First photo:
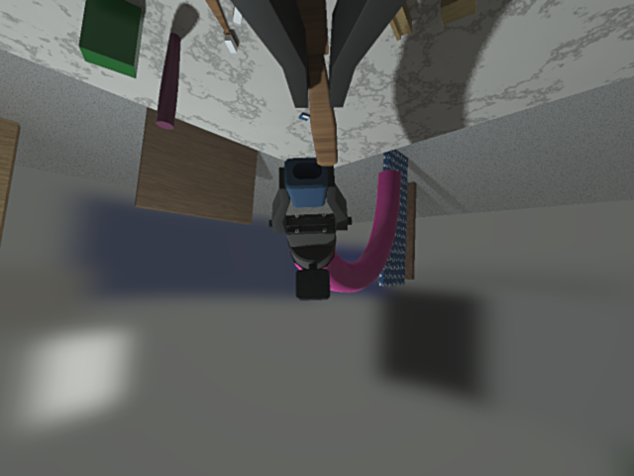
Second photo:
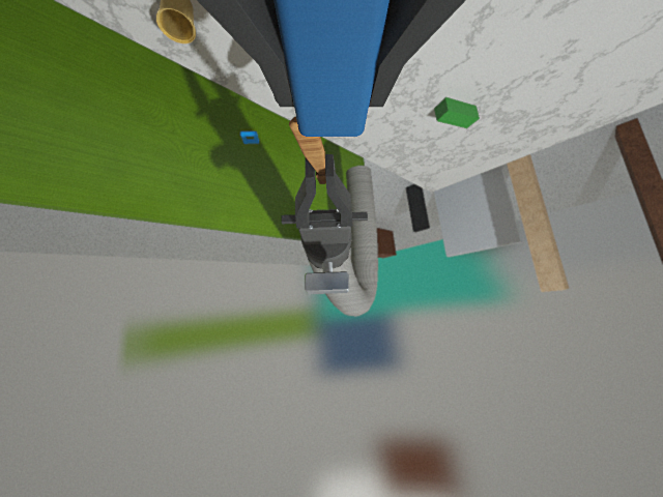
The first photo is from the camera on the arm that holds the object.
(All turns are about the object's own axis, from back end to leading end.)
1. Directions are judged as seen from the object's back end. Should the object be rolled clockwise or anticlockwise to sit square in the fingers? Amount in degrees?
0°
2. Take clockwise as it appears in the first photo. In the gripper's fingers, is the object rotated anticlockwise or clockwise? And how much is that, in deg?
0°
